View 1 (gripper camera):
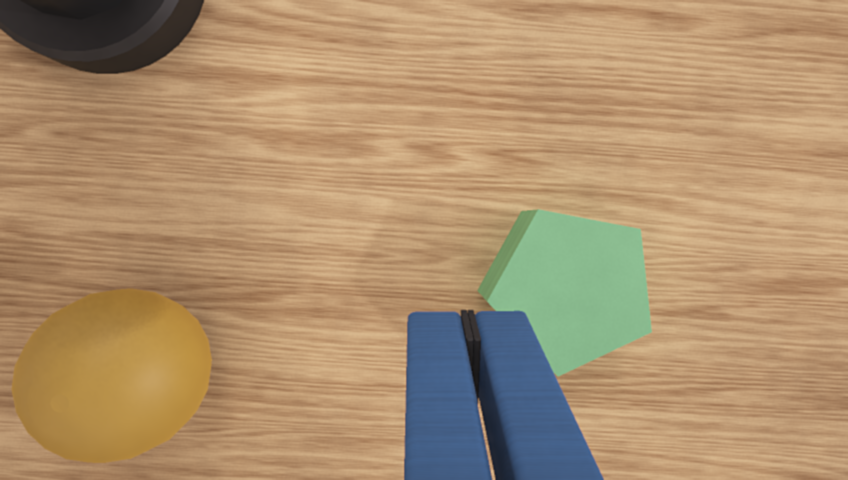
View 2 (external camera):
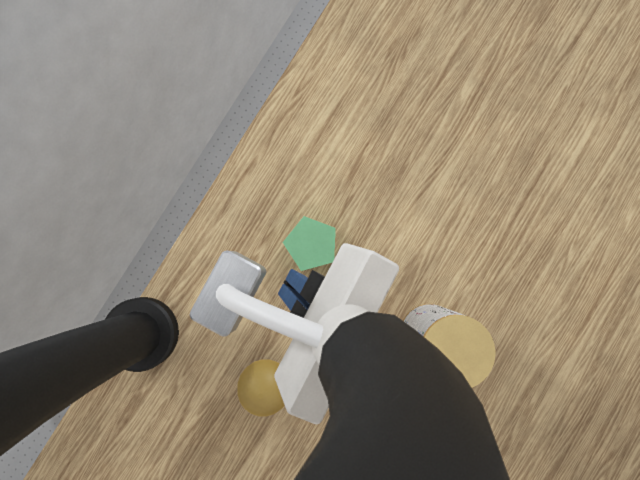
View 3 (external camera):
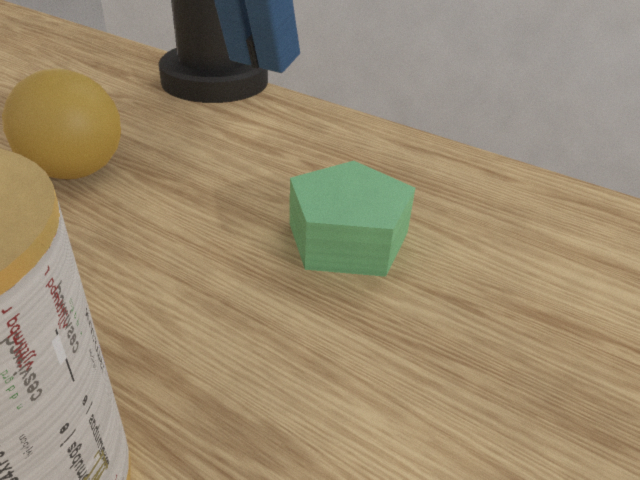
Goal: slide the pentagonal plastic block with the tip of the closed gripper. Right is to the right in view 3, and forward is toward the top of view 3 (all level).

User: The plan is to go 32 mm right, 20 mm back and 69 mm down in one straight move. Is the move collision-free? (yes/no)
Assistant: no
